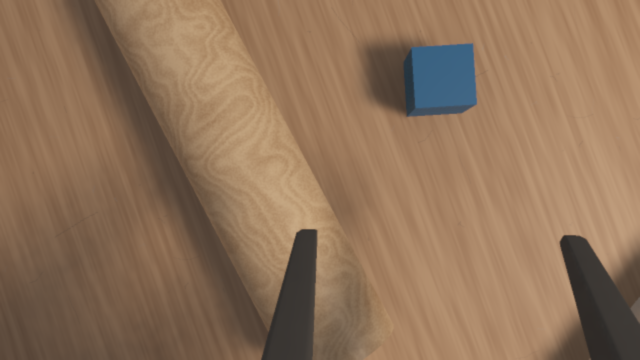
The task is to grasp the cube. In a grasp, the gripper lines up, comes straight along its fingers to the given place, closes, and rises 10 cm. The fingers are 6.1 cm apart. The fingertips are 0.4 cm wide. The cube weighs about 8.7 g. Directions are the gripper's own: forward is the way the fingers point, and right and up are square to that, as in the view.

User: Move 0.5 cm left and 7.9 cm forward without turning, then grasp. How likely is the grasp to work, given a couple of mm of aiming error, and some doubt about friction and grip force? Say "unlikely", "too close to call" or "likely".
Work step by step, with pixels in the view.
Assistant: Open fingertips: (311, 51) and (484, 53)
Their height above the table: 1.9 cm
Way in: clear.
The fingers overlap it by 0.6 cm from their tips.
Width at the pads: 2.2 cm
Once gripped, the pads press on it about 10° from head-on.
Weight: about 8.7 g
Center of mass: (438, 82)
The pads can hold that.
Answer: likely
